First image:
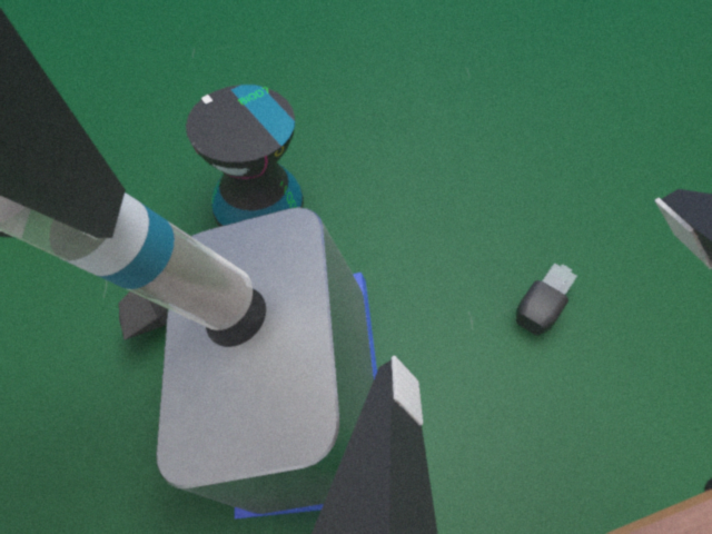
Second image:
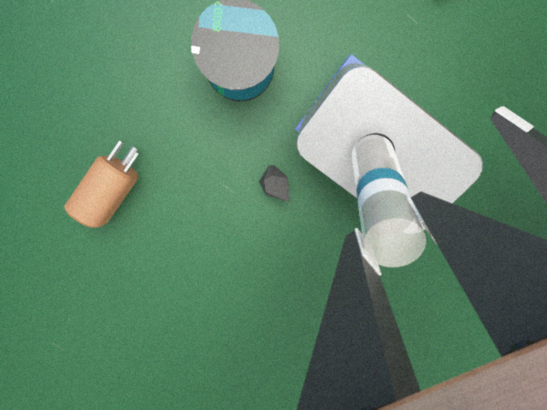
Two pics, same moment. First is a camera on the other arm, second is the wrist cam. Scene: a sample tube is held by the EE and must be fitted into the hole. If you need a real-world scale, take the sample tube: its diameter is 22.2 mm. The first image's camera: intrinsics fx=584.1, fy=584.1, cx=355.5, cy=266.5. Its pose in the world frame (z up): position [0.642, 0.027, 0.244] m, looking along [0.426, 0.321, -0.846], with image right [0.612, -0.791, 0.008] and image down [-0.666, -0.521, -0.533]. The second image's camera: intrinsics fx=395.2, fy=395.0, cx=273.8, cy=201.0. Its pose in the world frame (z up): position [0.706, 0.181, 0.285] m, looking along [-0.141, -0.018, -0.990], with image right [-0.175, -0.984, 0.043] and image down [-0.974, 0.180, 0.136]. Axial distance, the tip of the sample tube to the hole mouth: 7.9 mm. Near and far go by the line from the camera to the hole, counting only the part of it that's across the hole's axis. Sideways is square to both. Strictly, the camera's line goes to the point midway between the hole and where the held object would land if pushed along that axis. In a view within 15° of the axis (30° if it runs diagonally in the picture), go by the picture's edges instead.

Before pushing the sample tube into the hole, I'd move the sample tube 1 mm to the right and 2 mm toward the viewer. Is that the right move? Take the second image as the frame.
No. That move goes the wrong way. Swing the sample tube's rear end 4° to the right and 9° toward the viewer, pivoting on its tip. Move the sample tube 1 mm to the right and 2 mm away from the viewer. Then guide it straight in.
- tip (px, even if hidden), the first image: [225, 299]
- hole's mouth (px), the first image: [235, 316]
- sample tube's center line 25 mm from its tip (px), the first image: [178, 272]
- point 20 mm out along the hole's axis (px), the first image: [207, 289]
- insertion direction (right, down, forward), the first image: [0.28, 0.49, 0.83]
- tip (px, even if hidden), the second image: [372, 153]
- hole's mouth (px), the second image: [374, 153]
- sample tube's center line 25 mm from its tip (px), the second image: [377, 173]
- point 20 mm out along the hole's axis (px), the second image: [378, 162]
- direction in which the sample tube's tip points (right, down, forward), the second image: [0.12, -0.50, 0.86]
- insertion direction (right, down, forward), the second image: [0.13, -0.36, 0.92]
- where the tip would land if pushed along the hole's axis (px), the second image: [370, 150]
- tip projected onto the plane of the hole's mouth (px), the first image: [236, 309]
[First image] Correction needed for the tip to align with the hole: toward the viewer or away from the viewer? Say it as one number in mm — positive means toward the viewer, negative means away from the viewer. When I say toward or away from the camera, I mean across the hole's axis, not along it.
2
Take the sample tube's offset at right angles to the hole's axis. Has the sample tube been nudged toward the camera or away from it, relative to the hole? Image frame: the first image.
Away from it
